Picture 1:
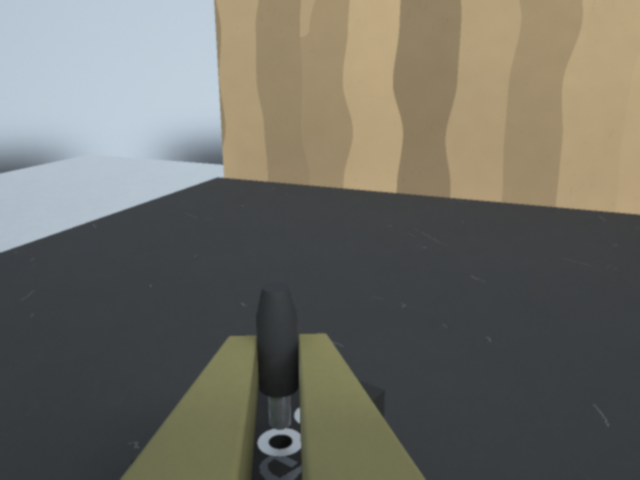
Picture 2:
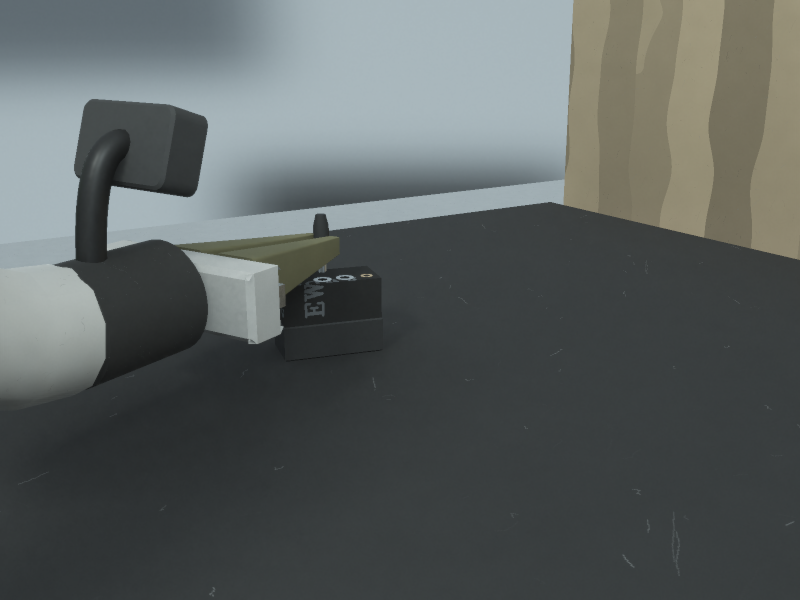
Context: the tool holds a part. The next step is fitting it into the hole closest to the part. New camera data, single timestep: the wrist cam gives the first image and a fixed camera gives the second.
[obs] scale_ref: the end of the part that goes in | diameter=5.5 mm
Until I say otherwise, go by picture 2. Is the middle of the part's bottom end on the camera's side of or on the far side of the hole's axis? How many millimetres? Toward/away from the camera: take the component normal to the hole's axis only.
0 mm

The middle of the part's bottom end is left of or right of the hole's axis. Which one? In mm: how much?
0 mm

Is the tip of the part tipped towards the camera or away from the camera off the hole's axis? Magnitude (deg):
0°
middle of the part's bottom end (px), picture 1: [280, 425]
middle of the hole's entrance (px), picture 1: [280, 441]
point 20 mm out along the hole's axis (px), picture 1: [278, 371]
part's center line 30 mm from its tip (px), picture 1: [276, 315]
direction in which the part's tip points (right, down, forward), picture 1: [0.01, 0.95, 0.31]
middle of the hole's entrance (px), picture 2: [322, 279]
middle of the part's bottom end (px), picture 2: [322, 272]
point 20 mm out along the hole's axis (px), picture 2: [321, 248]
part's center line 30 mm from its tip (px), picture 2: [320, 225]
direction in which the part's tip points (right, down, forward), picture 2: [0.00, 0.96, 0.29]
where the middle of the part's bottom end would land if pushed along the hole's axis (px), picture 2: [322, 279]
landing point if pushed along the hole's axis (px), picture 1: [280, 442]
